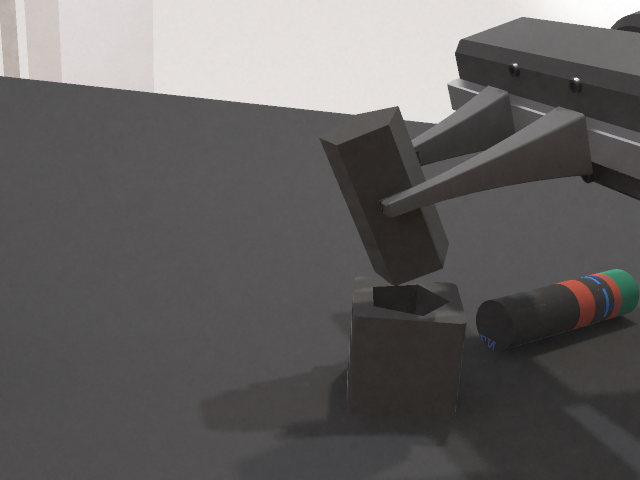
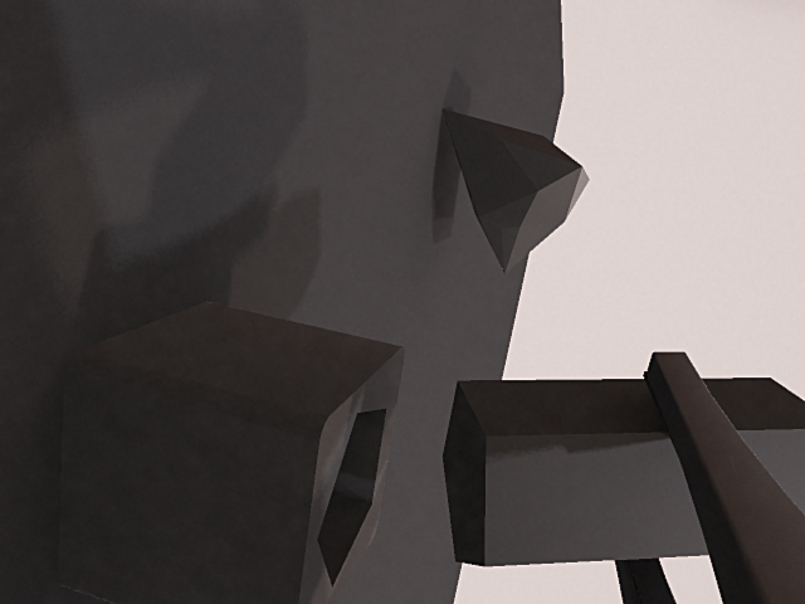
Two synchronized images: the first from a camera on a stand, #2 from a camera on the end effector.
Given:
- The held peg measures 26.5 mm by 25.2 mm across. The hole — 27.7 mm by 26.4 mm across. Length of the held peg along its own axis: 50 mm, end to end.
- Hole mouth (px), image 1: (407, 298)
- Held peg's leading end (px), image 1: (413, 263)
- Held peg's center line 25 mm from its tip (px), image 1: (387, 196)
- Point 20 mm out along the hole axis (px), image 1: (412, 243)
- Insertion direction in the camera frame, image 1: [-0.05, 0.95, 0.32]
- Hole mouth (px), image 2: (354, 489)
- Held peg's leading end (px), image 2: (463, 478)
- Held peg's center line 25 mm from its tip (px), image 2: (631, 473)
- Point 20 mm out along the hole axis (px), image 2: (487, 526)
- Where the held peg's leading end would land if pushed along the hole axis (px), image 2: (359, 451)
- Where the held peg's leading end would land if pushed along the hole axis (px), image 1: (409, 306)
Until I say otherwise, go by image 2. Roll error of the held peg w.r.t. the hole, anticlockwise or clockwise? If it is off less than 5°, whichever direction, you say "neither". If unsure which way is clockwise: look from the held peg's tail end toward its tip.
Anticlockwise
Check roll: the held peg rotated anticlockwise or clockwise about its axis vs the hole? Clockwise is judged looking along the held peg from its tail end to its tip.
Anticlockwise
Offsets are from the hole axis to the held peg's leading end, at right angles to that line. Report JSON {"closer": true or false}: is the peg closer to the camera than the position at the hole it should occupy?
{"closer": true}
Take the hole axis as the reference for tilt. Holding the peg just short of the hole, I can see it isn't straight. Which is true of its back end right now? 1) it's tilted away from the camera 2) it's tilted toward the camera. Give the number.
1
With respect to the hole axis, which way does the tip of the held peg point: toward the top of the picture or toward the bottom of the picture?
Down
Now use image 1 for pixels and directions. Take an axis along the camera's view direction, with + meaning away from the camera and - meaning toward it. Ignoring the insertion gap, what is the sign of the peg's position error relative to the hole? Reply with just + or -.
-
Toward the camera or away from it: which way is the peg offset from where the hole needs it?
Toward
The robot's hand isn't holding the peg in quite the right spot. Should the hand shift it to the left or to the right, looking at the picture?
It should shift it to the left.
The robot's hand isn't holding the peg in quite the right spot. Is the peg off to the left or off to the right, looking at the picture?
It's off to the right.
